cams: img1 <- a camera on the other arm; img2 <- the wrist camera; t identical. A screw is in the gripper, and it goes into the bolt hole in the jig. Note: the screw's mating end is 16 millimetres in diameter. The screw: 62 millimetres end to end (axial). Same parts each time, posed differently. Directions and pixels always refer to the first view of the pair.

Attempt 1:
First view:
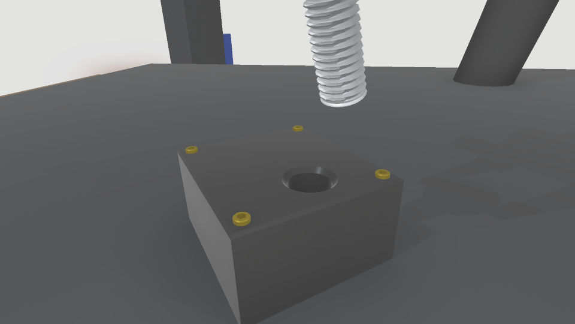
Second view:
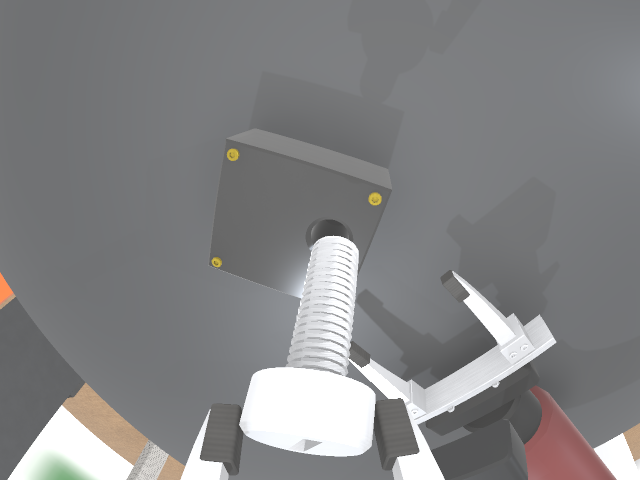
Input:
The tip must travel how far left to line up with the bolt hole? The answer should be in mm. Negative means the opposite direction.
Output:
+11
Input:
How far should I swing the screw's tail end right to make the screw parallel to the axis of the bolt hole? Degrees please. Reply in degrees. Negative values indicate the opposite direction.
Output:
+10
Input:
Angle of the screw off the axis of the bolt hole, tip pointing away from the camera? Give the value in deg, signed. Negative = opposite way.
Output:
+14
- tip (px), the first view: [343, 96]

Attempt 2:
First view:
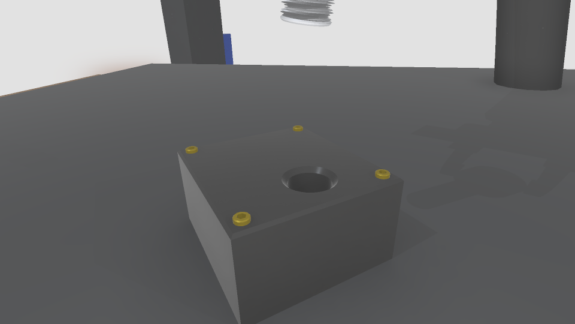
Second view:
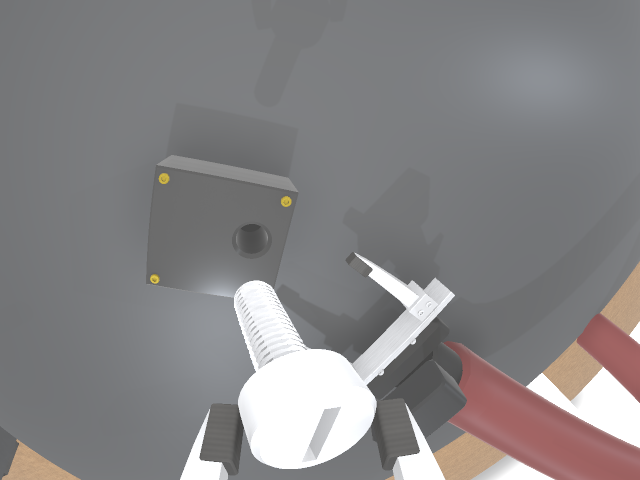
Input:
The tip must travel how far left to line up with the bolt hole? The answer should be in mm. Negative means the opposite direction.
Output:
-2
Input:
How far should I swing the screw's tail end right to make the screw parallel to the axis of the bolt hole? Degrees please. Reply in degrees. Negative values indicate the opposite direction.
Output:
-8
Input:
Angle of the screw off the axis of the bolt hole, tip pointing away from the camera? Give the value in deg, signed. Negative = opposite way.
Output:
+6
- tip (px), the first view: [305, 22]

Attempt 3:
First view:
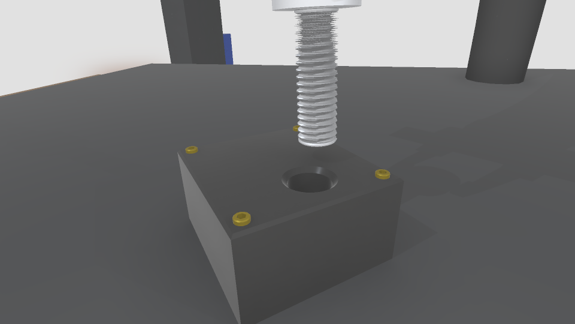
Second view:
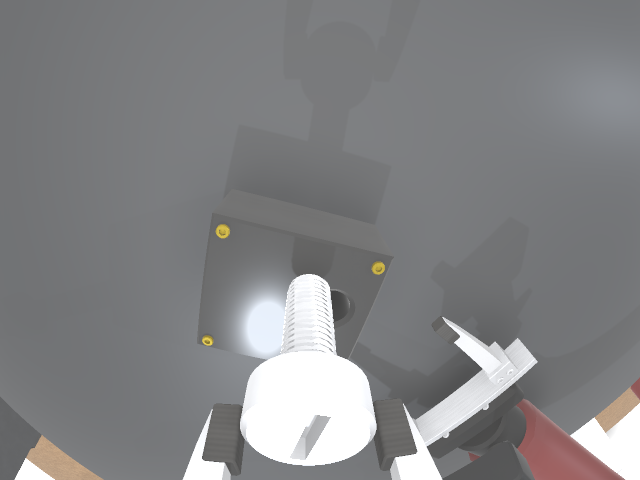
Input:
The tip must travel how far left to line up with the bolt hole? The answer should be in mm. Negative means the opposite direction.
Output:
+3
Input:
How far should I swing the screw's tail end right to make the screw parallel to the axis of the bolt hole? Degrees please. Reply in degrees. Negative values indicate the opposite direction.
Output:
+1
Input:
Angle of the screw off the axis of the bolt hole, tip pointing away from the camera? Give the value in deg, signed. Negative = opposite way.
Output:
-1
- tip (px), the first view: [317, 140]

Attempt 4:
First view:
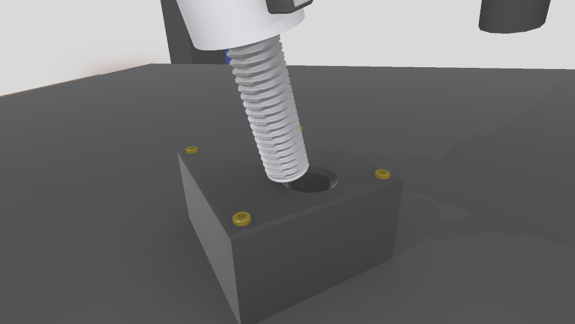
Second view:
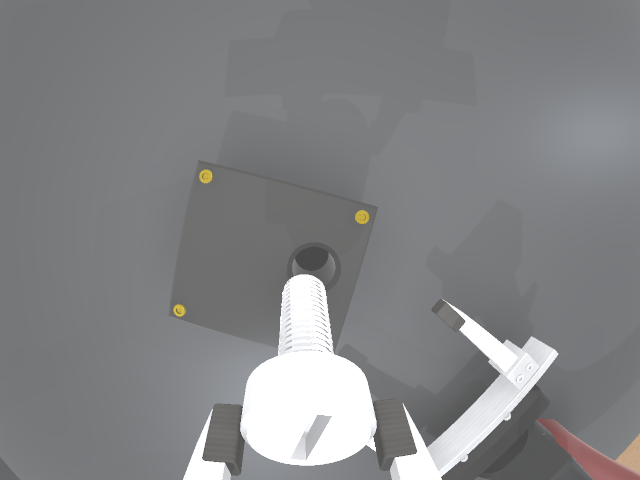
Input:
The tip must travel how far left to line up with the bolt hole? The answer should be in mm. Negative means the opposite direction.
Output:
-8
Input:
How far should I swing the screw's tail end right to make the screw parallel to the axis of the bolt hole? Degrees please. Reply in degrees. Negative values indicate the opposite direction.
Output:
+11
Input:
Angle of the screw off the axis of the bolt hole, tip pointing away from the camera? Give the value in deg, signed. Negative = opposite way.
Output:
+12
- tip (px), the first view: [287, 169]

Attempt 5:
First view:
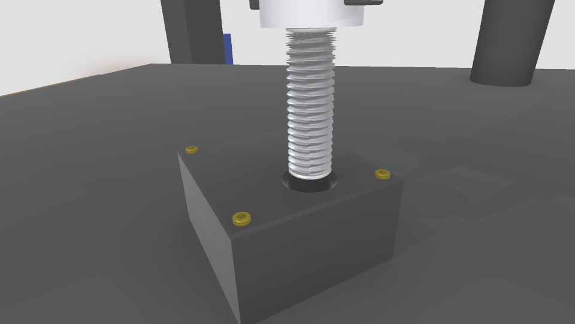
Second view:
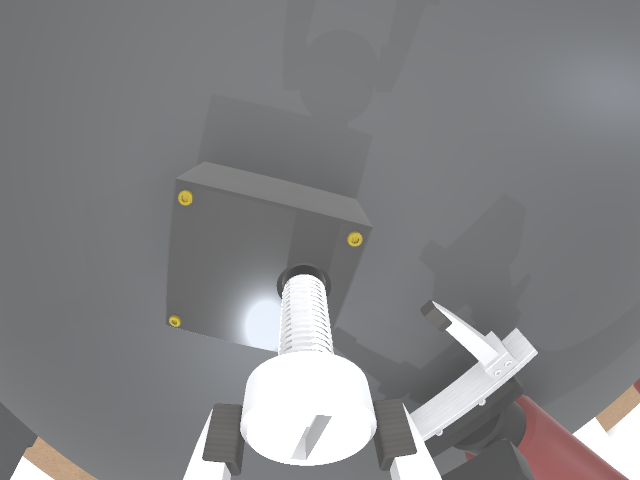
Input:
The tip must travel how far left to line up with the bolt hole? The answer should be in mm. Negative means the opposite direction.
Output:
0
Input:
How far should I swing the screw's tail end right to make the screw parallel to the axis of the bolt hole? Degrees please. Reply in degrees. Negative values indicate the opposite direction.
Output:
0
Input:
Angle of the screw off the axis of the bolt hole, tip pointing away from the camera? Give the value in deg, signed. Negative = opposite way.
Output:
0
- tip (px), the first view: [309, 170]
